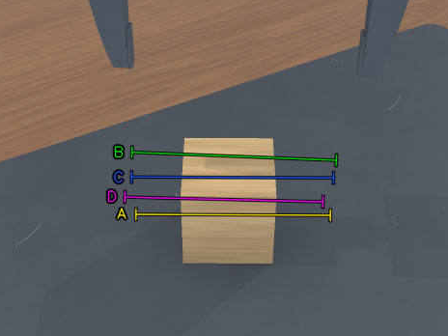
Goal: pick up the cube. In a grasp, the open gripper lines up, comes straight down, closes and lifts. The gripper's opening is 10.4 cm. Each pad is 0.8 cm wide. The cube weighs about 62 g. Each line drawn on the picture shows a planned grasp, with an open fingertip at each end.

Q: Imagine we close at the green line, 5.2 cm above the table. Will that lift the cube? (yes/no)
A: no
